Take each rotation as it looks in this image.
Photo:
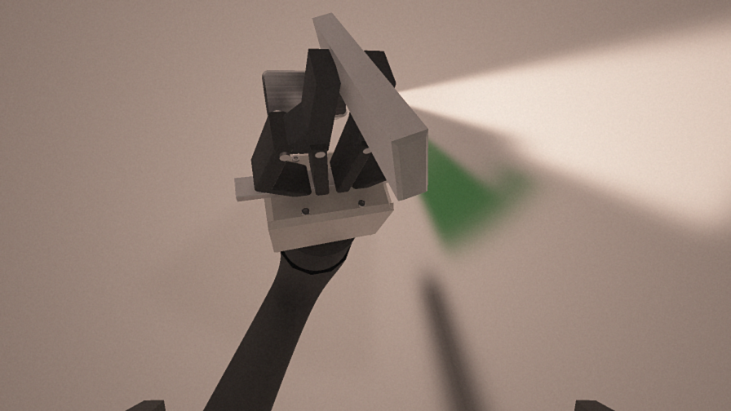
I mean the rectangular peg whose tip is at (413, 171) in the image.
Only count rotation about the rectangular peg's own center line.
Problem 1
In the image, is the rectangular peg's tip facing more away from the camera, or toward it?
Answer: toward

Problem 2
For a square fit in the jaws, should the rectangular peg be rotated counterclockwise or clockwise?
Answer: clockwise

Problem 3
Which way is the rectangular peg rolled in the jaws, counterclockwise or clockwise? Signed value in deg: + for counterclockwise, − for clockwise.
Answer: 17
